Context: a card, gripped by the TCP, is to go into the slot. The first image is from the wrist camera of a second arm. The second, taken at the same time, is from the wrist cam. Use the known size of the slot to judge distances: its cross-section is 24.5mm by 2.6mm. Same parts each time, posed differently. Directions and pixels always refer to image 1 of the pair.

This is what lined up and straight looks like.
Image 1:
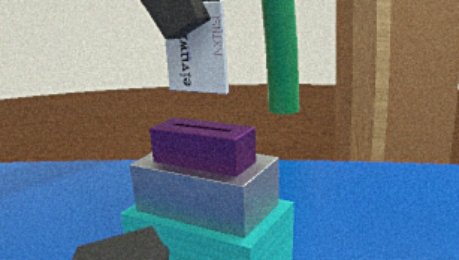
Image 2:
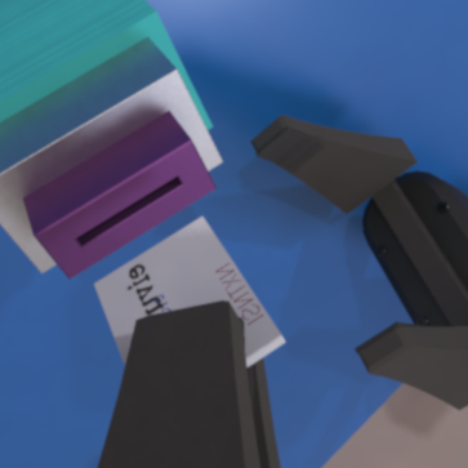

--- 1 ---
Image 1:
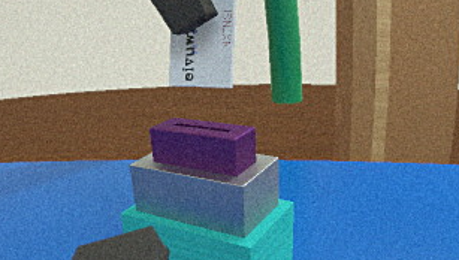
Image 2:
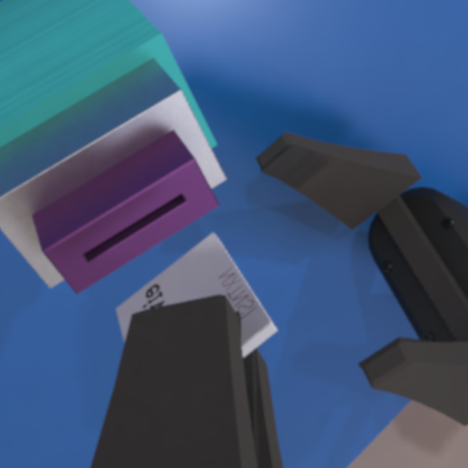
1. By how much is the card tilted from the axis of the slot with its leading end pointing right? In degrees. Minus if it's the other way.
-6
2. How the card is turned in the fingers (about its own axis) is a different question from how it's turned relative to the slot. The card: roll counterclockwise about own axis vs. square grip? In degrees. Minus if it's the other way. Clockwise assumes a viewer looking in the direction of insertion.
8
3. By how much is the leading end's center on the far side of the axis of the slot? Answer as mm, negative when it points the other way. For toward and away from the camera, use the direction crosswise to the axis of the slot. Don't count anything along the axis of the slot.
-2
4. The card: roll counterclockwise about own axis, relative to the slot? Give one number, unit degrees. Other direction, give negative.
8
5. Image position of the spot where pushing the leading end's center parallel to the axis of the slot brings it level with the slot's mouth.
(203, 128)
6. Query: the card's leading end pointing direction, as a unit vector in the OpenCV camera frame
[-0.04, 0.96, 0.27]

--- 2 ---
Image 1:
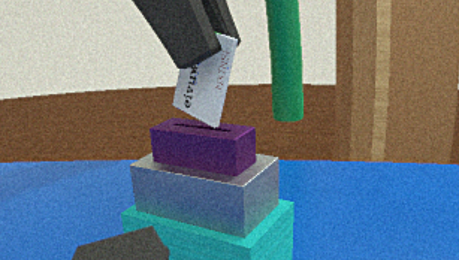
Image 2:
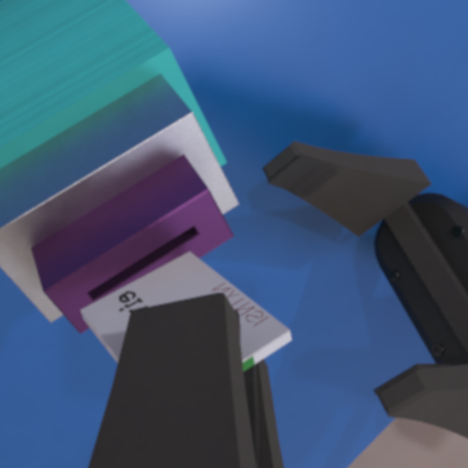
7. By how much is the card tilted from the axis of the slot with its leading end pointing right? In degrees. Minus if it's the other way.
-15
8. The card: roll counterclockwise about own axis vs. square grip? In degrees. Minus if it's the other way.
-17
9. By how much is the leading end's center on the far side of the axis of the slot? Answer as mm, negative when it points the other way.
2
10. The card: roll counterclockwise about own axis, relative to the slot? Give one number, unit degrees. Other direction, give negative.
-16
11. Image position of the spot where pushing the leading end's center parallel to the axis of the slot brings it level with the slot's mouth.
(195, 126)
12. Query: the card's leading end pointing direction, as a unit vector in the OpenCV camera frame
[-0.19, 0.86, 0.47]

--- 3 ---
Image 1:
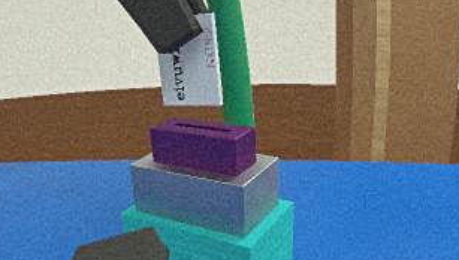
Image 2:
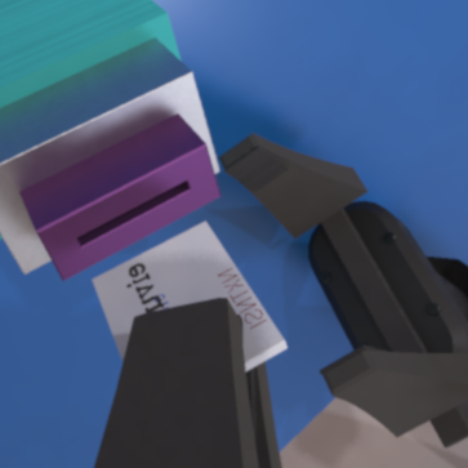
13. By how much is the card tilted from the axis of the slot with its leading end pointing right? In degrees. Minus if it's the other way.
2
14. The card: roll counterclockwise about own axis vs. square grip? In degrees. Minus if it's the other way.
-7
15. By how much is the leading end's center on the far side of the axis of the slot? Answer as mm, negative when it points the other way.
-1
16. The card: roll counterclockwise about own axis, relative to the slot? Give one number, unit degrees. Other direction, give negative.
2
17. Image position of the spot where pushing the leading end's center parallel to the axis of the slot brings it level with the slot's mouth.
(194, 128)
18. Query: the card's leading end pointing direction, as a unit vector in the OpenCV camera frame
[0.10, 0.91, 0.39]

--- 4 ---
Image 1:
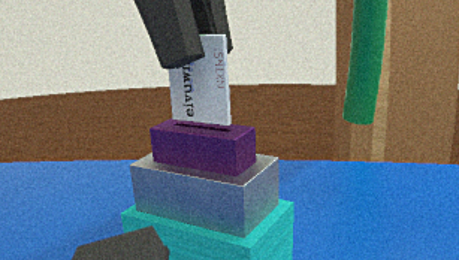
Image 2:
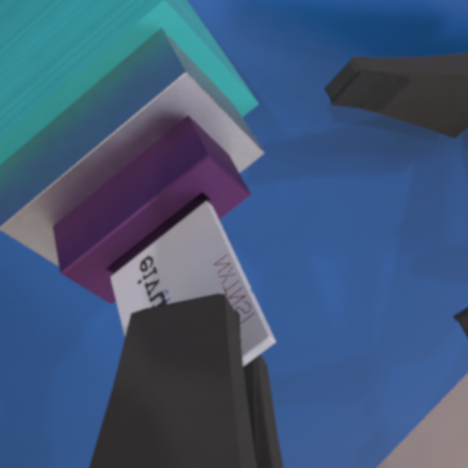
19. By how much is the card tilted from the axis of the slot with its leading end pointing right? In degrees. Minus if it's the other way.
0
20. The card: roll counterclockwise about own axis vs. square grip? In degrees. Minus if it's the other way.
15
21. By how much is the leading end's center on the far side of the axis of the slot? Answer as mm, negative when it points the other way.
0
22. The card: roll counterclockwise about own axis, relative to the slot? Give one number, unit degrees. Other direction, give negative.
0
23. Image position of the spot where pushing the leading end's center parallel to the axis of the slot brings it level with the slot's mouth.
(201, 127)
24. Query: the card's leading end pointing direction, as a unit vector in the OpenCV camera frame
[0.07, 0.89, 0.46]

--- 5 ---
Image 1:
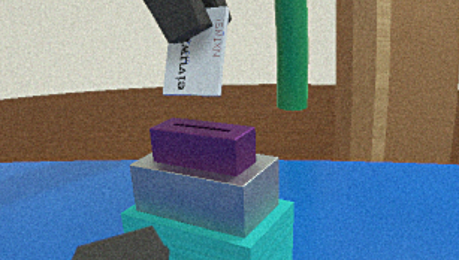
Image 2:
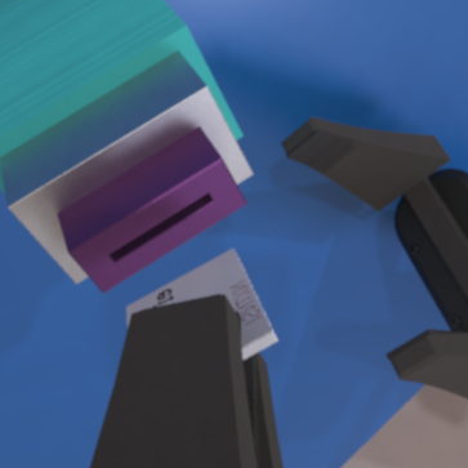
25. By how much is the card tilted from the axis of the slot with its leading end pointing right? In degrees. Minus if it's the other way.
-10
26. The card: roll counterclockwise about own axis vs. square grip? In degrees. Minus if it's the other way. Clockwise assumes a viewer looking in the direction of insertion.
1
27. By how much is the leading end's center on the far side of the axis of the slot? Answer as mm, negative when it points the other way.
-2
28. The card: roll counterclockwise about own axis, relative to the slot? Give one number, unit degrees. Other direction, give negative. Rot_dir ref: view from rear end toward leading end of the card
-2
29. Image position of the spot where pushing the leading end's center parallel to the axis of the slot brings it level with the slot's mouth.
(193, 129)
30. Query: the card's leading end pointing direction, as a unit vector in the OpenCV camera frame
[-0.10, 0.99, 0.13]
